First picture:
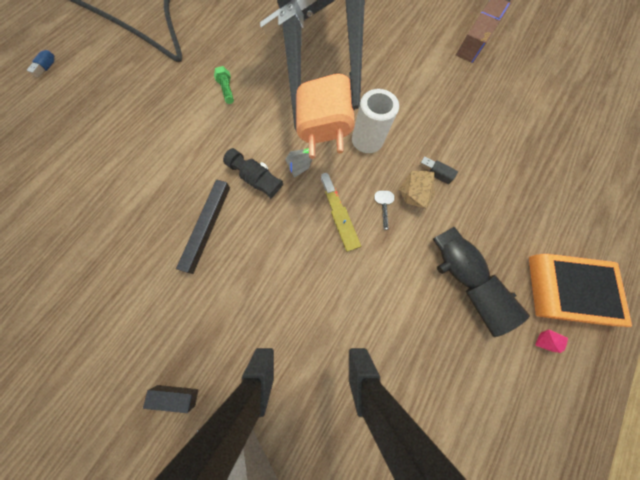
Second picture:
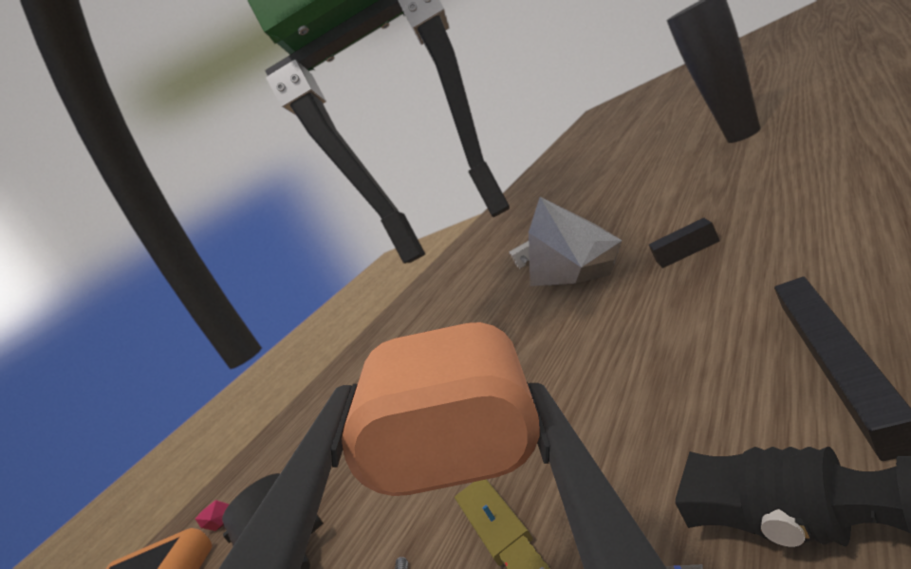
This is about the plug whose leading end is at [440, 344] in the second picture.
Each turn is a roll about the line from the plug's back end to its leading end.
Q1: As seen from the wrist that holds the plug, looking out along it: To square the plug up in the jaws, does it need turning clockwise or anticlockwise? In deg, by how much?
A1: clockwise, 12°

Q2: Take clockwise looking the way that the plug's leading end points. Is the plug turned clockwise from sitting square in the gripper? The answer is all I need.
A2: no

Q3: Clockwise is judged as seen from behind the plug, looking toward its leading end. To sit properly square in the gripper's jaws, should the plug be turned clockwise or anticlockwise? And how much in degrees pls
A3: clockwise, 12°

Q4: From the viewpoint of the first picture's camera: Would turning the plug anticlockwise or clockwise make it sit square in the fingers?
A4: anticlockwise
